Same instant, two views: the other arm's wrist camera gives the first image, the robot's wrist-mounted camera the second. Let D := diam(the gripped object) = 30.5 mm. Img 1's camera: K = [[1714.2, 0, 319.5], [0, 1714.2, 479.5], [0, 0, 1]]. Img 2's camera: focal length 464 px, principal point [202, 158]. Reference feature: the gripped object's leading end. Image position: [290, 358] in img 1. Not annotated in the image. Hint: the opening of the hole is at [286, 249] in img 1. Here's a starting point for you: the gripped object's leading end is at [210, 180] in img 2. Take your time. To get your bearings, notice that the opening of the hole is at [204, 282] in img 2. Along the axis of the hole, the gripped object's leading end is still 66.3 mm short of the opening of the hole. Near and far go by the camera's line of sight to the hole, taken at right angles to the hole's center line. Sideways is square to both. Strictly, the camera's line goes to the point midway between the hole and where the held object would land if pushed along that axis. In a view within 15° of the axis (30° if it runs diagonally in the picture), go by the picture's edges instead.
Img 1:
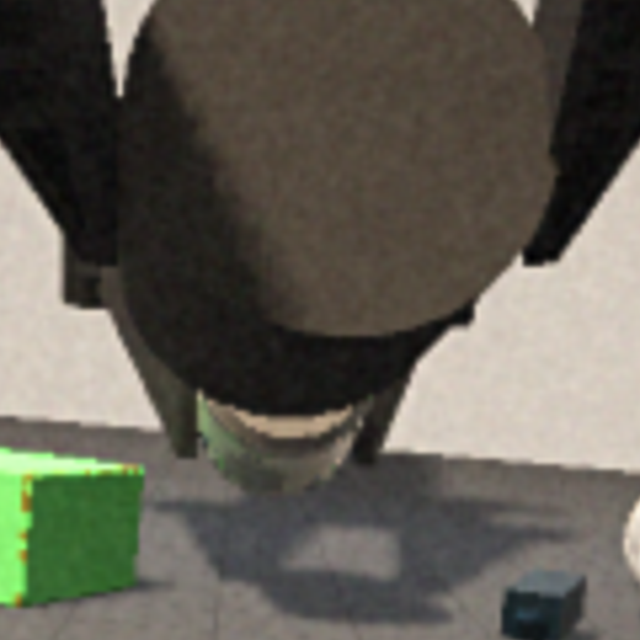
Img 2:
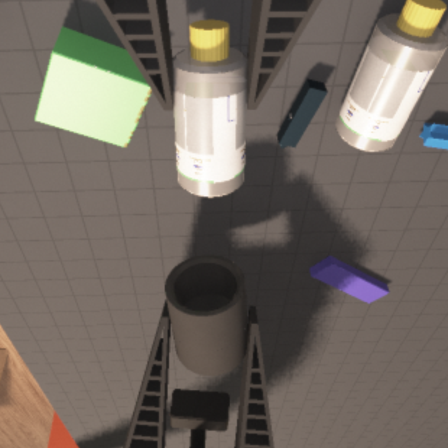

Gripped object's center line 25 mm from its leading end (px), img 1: [283, 389]
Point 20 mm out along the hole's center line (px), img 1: [270, 287]
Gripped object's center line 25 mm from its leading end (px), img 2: [210, 132]
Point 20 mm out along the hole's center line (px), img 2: [201, 255]
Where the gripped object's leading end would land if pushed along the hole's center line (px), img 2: [219, 281]
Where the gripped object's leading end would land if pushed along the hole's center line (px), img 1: [350, 257]
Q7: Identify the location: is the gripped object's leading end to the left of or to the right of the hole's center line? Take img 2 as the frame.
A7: Right
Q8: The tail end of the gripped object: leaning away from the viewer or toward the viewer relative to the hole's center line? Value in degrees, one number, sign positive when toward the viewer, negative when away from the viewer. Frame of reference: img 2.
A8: -1.0
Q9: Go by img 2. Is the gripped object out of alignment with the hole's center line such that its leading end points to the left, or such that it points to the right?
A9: Left
